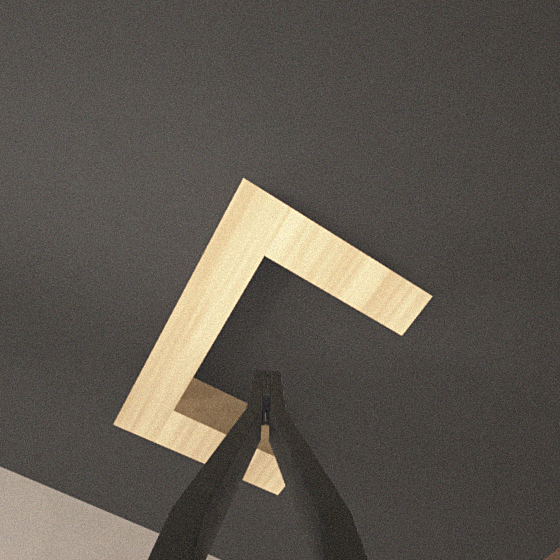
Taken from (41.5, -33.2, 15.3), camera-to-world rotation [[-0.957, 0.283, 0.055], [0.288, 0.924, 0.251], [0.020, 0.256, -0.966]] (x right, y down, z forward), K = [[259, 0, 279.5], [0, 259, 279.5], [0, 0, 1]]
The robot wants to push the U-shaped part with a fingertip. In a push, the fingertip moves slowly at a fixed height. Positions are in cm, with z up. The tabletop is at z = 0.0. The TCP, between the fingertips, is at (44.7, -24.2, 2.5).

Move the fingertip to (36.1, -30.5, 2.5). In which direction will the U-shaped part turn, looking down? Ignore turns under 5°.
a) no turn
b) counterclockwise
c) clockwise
b
